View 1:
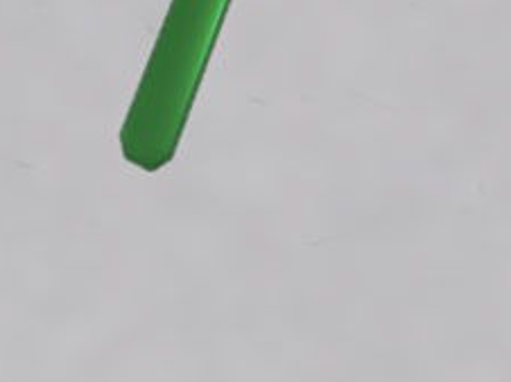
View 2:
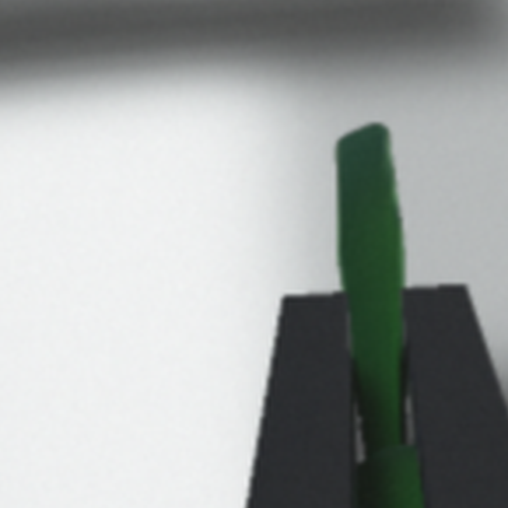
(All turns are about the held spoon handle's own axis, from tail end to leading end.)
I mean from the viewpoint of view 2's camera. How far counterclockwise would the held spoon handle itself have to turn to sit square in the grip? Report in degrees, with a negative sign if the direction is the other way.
-18.8

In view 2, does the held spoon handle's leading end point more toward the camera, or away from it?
away

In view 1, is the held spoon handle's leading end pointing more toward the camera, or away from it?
toward
